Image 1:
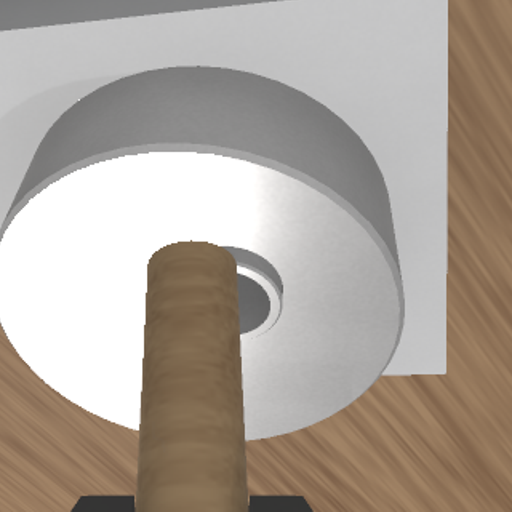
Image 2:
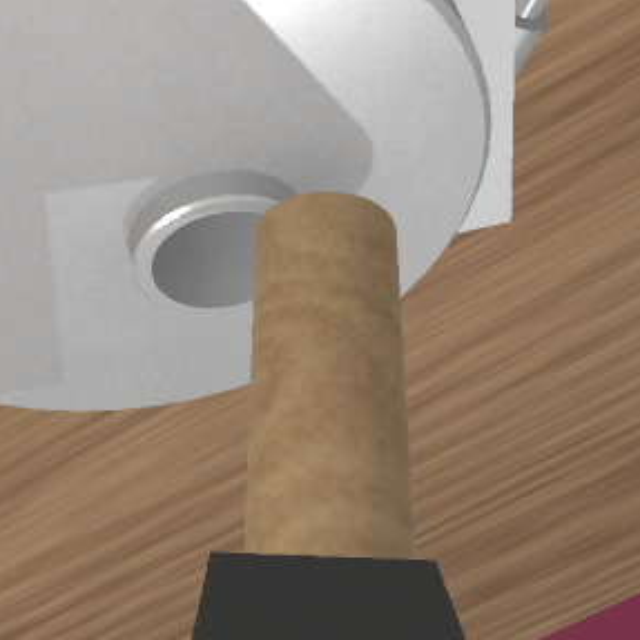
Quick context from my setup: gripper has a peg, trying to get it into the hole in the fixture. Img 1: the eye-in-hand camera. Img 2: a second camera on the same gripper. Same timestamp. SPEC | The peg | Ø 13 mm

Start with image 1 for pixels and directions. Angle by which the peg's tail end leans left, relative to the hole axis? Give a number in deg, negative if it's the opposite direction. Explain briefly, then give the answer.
Tip at (191, 267)
30 mm back along its center line: (191, 478)
If it were straight, that would be at (163, 452)
The difference has a component of 30.6 px right
At about 8.66 px/mm, that's 30.6 / 8.66 = 3.5 mm
Its tail end leans asin(3.5 / 30) = 7° that way, so its tip points left
Answer: -7
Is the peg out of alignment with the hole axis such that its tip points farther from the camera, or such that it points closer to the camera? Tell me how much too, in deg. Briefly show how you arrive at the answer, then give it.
Tip at (191, 267)
30 mm back along its center line: (191, 478)
If it were straight, that would be at (163, 452)
The difference has a component of 26.6 px farther from the camera
At about 5.1 px/mm, that's 26.6 / 5.1 = 5.2 mm
Its tail end leans asin(5.2 / 30) = 10° that way, so its tip points closer to the camera
Answer: Closer, 10 deg
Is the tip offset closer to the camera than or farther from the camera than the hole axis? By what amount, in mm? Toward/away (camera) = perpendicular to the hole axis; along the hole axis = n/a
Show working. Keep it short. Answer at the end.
Image 1: tip at (191, 267), hole at (225, 304)
Image 2: tip at (326, 234), hole at (224, 261)
Let g be the gap along the axis, d the offset away from image 1's camera, and s the offset to the right in image 1
s ≈ -5.5 mm
In image 1 it looks -4.6 mm out along the axis: 0.72 g + 0.69 d + 0.02 s = -4.6
In image 2 it looks 9.6 mm across the axis (right is positive): -0.97 d - 0.22 s = 9.6
Solving: g = 2.1 mm, d = -8.6 mm
Answer: Closer, 8.6 mm
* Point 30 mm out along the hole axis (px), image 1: (207, 486)
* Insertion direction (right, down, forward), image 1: [0.11, -0.56, 0.82]
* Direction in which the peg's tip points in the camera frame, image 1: [0.00, -0.70, 0.71]
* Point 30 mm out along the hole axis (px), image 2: (280, 567)
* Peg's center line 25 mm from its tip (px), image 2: (329, 500)
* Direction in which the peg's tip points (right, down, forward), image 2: [0.00, -0.70, 0.71]
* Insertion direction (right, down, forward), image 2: [-0.19, -0.62, 0.76]
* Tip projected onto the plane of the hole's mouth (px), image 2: (321, 217)
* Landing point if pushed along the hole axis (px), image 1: (193, 258)
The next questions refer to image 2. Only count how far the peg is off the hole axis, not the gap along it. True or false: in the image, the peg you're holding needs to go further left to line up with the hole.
True
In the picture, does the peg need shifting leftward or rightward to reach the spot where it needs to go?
It needs shifting leftward.
